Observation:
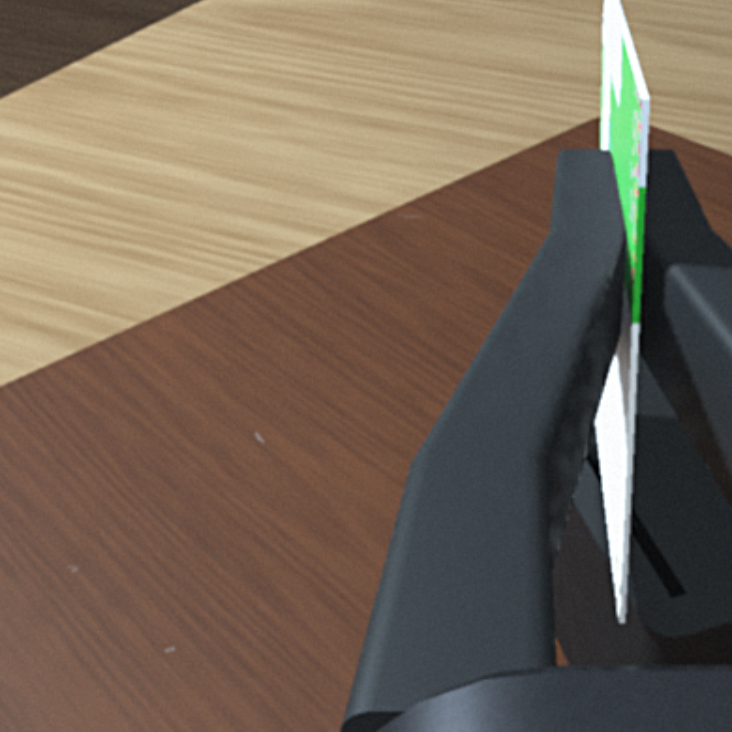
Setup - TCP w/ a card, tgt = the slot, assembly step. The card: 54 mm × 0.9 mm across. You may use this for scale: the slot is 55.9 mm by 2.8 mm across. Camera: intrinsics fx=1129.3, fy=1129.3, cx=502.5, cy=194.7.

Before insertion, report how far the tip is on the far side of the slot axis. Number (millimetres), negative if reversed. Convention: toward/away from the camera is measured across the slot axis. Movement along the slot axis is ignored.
-7.6
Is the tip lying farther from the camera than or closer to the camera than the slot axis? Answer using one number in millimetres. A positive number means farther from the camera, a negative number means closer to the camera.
-7.6
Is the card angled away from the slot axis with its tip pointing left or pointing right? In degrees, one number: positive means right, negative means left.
1
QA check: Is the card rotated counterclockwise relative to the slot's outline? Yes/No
No
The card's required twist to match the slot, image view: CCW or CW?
CCW
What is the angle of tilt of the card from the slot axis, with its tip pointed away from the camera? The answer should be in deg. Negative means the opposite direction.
-1
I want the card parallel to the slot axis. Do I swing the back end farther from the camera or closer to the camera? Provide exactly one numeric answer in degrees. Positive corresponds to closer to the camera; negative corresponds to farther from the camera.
1
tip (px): (607, 500)
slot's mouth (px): (607, 481)
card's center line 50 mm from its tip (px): (616, 249)
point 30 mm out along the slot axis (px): (614, 344)
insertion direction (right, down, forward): [0.00, 0.88, 0.48]
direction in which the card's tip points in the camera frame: [0.02, 0.89, 0.45]
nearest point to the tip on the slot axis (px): (608, 470)
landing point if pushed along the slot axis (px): (606, 511)
